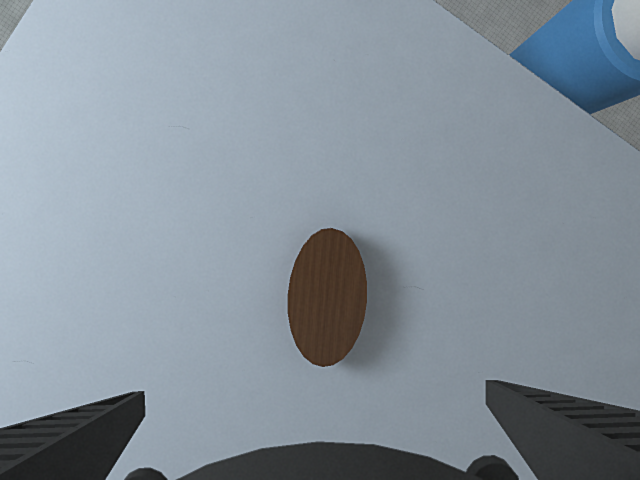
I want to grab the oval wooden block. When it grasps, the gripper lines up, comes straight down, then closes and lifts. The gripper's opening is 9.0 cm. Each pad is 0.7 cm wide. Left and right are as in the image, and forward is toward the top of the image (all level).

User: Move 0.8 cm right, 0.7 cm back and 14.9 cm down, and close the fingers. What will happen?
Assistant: It's held firmly, and lifts cleanly.

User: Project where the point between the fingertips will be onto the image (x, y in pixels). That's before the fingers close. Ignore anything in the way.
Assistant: (326, 299)

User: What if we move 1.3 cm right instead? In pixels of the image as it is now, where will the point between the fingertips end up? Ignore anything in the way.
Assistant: (366, 397)

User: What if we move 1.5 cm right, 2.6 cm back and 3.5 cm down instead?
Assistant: (355, 419)

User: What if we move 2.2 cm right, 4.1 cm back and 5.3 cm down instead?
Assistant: (367, 430)

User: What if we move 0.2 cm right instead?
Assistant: (323, 397)
